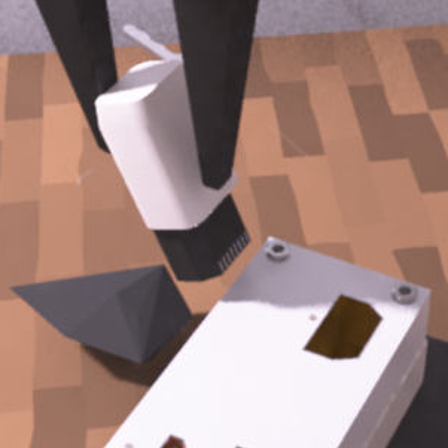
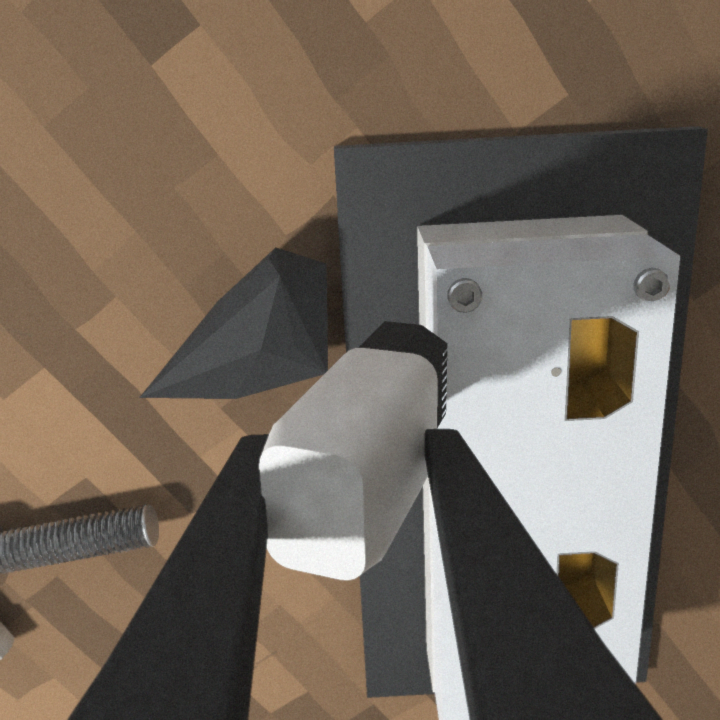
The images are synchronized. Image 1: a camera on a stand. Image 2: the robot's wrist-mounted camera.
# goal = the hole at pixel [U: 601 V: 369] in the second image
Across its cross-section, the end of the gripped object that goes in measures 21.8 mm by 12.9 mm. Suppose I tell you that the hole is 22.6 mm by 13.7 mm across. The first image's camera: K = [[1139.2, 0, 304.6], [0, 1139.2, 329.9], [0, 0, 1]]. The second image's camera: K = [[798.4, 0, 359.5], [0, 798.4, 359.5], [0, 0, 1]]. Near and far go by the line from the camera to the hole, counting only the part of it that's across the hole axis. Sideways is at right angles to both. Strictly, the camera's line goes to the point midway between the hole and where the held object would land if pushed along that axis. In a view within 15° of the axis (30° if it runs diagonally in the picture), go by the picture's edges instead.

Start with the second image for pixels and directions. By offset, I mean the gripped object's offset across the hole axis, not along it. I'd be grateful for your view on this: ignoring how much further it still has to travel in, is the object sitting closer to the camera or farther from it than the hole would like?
closer

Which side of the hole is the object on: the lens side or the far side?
the lens side

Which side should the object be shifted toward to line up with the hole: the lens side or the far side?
the far side

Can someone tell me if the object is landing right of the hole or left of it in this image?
It's landing left of it.

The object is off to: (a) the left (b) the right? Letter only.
a

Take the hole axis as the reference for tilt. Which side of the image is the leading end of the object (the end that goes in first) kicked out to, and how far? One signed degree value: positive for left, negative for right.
-19°

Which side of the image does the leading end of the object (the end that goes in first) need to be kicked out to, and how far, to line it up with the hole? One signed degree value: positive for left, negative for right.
19°

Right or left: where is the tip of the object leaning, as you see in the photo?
right

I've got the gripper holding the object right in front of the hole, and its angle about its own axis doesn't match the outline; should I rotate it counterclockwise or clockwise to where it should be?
Rotate it 2° counterclockwise.
